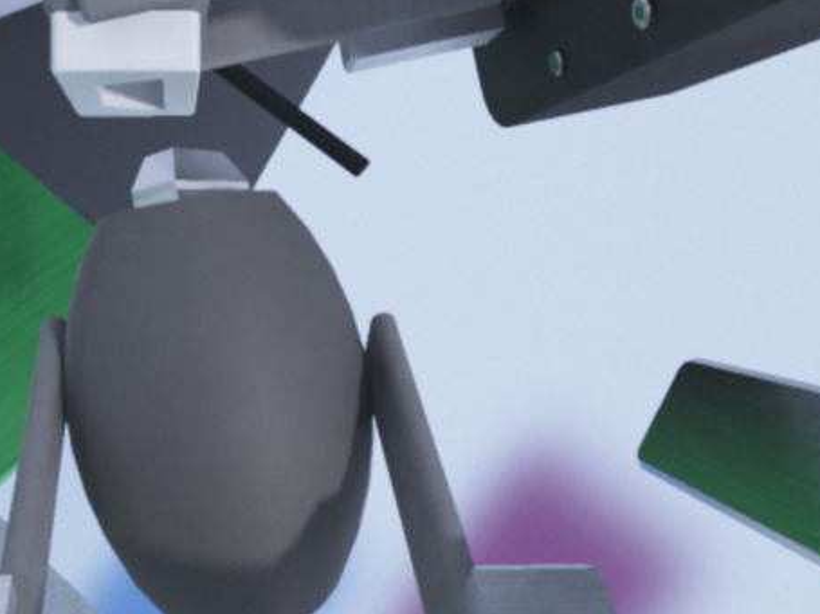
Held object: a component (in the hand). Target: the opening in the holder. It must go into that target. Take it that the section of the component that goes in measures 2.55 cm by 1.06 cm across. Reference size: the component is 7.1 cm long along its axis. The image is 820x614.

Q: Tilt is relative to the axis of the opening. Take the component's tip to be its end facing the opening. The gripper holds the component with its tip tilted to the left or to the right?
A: The tip is tilted to the left.
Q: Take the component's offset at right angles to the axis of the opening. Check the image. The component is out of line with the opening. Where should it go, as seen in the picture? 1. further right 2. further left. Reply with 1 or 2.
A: 2
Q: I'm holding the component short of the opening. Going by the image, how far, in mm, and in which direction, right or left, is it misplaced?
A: 8 mm, right
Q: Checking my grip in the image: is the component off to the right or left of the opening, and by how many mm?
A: Right, 8 mm
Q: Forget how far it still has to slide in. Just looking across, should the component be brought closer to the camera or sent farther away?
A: farther away
